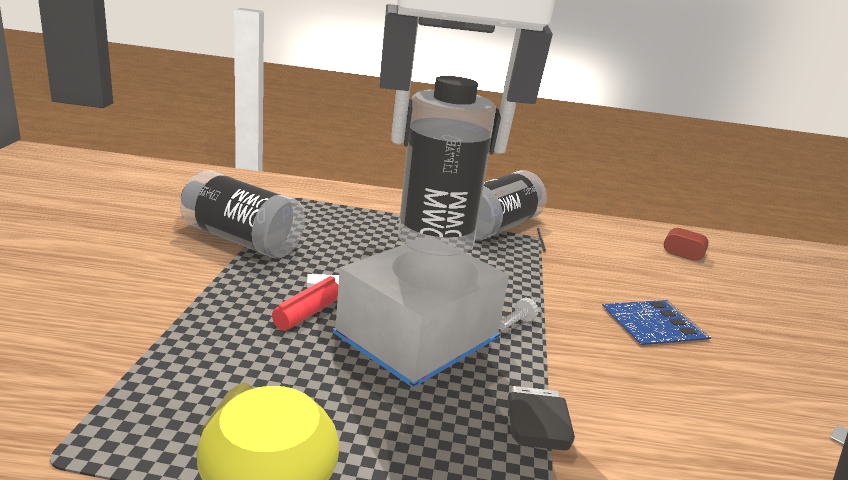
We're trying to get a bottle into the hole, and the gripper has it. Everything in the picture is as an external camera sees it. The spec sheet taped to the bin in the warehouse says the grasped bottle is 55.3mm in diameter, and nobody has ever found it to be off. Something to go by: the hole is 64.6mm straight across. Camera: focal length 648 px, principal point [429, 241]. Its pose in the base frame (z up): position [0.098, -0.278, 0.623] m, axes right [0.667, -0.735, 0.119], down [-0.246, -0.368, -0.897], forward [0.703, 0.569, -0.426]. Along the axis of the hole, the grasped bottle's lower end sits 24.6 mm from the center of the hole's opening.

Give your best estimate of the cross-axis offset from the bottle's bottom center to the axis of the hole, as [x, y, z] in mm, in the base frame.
[2.0, -1.9, 0.0]
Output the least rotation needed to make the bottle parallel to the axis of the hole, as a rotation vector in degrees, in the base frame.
[0, 0, 0]
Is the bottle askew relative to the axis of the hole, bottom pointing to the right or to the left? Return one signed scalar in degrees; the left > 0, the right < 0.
0
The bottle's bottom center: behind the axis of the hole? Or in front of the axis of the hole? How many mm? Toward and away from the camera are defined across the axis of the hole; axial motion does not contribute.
0.4 mm in front
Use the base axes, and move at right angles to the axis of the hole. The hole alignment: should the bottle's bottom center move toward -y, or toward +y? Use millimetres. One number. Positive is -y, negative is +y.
1.9
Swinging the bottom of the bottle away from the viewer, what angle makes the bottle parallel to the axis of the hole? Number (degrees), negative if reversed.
0
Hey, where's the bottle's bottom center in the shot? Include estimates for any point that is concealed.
[436, 239]
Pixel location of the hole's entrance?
[435, 269]
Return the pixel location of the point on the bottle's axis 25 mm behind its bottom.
[440, 207]
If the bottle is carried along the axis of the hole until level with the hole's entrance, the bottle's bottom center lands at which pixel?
[432, 269]
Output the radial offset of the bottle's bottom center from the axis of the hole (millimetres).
2.7
